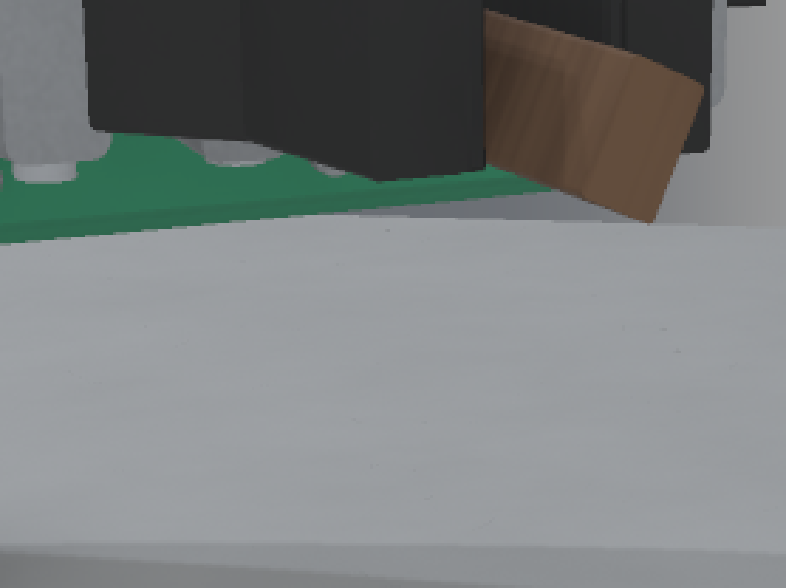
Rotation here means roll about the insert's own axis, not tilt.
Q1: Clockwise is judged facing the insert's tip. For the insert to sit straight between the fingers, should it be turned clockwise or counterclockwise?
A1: counterclockwise

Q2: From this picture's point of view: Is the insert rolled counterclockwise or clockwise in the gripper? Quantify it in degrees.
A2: clockwise, 24°

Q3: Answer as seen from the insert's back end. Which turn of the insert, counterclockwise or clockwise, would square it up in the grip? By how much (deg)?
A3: clockwise, 24°

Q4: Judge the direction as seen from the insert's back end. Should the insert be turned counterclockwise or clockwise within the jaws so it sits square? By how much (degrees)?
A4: clockwise, 24°
